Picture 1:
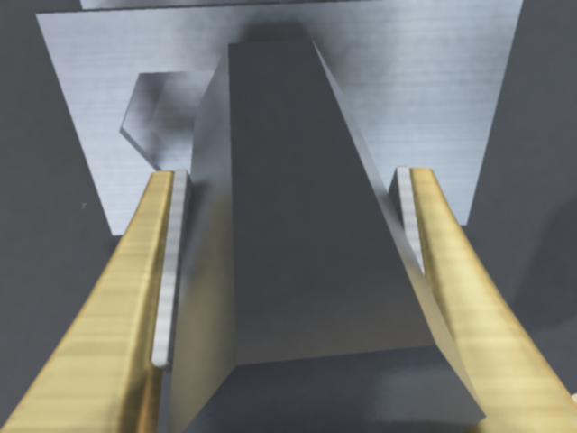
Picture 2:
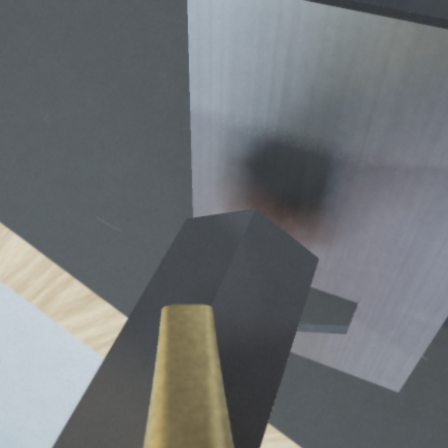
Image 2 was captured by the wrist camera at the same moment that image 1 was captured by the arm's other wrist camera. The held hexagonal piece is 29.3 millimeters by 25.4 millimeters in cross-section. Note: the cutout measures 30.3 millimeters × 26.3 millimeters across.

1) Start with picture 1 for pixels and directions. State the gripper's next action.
Swing the held hexagonal piece's back end 7° to the left, pivoting on its leading end. Shift the held hexagonal piece 15.9 mm to the left and 15.1 mm further from the camera. Then guide it straight in.

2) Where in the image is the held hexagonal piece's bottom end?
(272, 107)

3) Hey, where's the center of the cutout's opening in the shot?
(186, 129)

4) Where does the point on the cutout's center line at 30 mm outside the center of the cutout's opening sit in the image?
(156, 211)

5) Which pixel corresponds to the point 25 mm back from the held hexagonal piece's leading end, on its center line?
(286, 186)

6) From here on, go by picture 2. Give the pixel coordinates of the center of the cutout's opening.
(295, 297)

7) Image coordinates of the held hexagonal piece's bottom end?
(246, 265)

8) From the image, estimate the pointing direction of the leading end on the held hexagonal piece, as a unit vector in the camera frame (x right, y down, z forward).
[0.36, -0.66, 0.66]

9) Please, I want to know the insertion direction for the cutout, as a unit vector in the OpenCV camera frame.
[0.41, -0.72, 0.57]

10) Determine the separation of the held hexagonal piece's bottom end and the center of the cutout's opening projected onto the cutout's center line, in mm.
10.4

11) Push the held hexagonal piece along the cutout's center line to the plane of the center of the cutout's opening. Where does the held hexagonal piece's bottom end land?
(264, 227)

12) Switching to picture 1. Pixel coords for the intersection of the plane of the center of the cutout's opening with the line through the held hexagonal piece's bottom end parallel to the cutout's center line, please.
(274, 86)

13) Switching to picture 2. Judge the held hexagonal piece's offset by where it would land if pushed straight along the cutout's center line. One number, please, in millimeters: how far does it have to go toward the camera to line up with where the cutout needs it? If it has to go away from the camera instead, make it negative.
-18.4 mm

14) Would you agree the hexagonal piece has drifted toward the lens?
Yes
